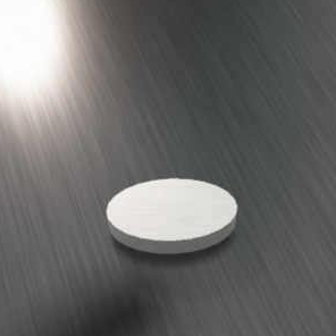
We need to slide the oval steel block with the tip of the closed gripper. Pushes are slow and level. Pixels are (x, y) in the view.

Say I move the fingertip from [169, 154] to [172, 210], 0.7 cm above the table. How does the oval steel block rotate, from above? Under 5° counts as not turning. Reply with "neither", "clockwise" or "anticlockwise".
neither

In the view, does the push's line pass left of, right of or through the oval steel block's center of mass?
Through it

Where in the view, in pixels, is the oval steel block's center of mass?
[172, 215]
